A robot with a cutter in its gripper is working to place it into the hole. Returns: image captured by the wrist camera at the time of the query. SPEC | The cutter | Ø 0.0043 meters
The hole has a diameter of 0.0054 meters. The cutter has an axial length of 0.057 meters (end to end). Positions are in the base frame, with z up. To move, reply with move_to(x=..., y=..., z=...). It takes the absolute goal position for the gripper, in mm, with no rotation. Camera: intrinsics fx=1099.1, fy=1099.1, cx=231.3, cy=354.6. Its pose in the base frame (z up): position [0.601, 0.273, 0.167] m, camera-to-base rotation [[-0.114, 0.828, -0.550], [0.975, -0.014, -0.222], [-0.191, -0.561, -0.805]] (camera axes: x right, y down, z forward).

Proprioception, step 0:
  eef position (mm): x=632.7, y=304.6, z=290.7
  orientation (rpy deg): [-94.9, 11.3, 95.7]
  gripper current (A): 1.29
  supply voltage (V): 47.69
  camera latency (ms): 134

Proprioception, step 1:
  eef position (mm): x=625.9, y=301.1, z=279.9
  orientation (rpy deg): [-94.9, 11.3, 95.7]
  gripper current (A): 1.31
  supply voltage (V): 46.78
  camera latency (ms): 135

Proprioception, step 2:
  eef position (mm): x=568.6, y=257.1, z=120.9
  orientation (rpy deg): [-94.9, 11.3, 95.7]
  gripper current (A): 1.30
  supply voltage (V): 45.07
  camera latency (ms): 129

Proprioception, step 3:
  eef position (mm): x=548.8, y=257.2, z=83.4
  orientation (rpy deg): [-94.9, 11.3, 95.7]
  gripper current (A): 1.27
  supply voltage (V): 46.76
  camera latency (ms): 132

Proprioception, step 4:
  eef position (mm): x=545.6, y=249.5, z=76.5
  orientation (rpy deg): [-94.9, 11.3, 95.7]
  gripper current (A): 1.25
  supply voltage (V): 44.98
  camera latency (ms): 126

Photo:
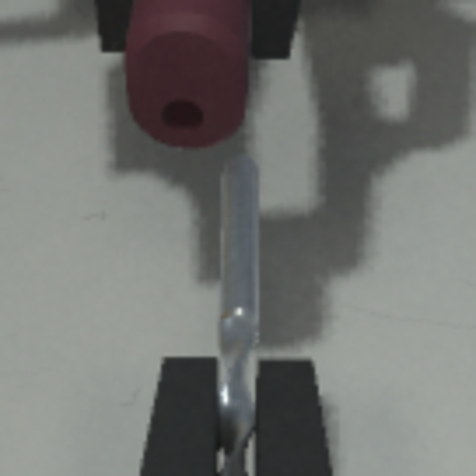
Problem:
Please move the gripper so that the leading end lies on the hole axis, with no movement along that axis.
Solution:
move_to(x=546.1, y=241.3, z=76.3)

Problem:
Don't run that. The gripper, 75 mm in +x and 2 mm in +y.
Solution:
move_to(x=620.6, y=251.5, z=76.5)

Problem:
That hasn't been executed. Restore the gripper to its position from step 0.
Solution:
move_to(x=632.7, y=304.6, z=290.7)

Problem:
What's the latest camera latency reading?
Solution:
126 ms
